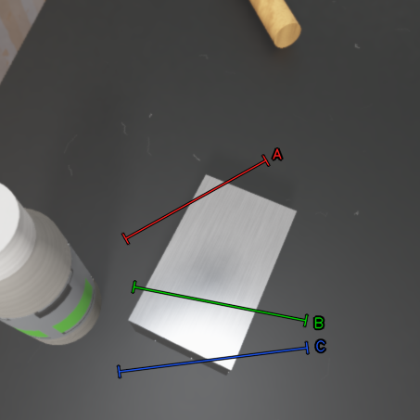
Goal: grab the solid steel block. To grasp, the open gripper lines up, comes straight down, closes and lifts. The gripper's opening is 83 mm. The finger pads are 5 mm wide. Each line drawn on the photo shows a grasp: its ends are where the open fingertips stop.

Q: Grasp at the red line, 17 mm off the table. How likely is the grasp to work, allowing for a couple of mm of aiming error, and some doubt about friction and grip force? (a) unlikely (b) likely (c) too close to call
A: a
